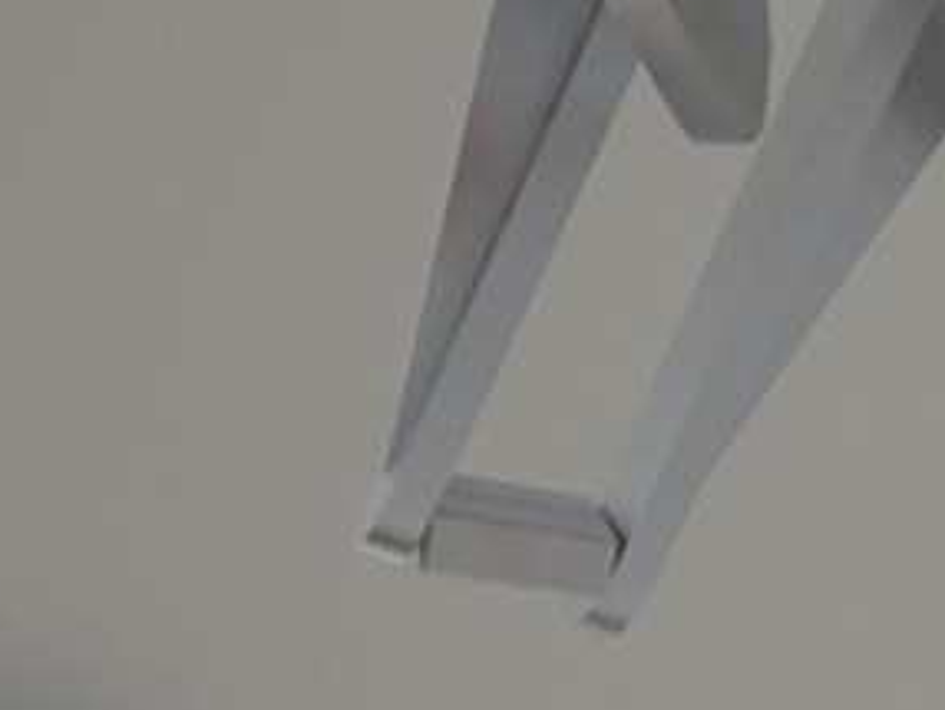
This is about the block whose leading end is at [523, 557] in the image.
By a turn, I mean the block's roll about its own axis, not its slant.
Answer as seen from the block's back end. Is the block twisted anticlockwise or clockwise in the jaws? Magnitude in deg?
12.4 degrees clockwise
